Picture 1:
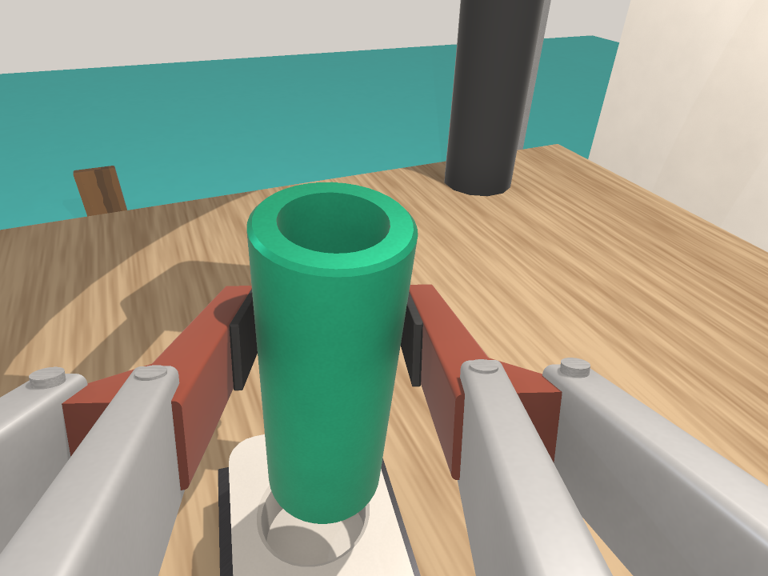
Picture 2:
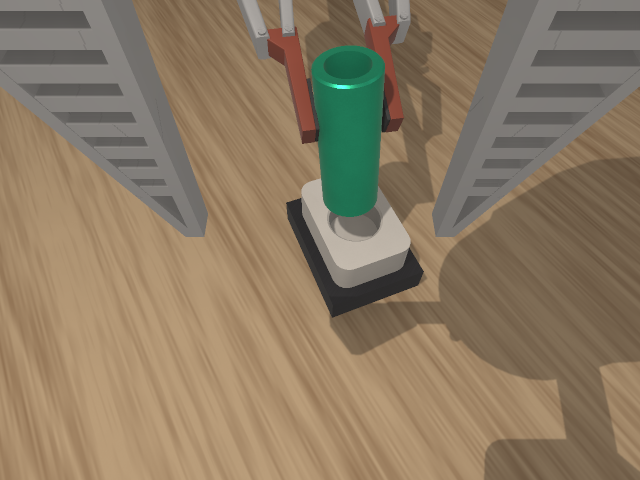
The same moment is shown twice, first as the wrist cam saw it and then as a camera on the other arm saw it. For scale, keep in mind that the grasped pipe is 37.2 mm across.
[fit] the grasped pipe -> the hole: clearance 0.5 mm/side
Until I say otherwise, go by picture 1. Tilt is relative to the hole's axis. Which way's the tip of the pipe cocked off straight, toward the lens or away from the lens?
Away

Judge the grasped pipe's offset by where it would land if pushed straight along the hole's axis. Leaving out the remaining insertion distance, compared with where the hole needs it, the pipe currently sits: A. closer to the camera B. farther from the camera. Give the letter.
A
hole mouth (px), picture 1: (313, 510)
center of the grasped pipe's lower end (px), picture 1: (325, 469)
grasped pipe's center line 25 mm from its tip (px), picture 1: (326, 424)
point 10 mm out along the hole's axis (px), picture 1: (312, 494)
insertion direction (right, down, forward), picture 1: [-0.03, 0.81, 0.58]
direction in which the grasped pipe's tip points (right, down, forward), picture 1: [-0.09, 0.77, 0.63]
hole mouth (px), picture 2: (354, 218)
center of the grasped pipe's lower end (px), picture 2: (350, 195)
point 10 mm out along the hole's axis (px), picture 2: (355, 209)
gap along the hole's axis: 25 mm
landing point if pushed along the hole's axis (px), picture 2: (347, 217)
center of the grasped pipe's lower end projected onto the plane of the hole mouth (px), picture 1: (327, 512)

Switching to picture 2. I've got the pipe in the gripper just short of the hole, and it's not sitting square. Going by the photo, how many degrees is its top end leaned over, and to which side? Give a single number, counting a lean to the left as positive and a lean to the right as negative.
4.4°

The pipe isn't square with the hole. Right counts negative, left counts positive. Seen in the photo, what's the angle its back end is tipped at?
4.4°
